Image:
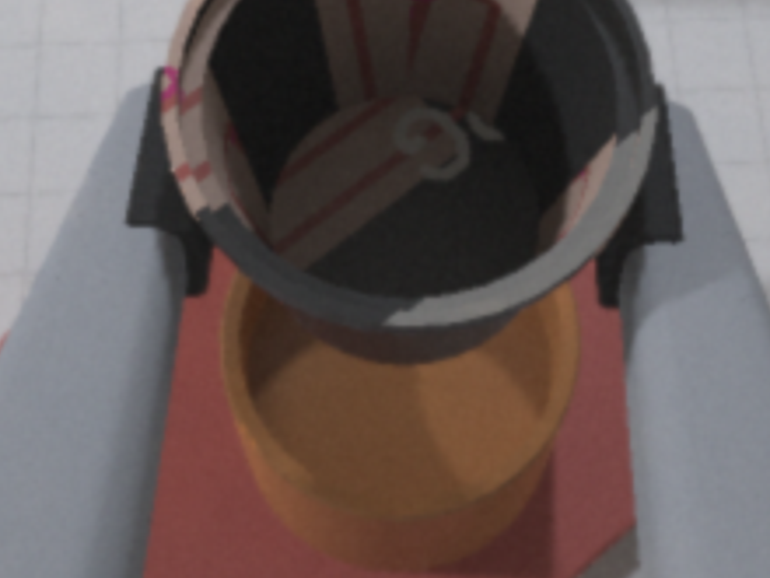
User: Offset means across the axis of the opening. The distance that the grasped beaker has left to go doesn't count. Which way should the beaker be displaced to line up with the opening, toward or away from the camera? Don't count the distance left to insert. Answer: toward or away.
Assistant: toward
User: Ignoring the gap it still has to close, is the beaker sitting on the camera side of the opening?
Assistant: No
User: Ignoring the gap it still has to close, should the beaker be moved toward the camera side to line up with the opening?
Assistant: Yes
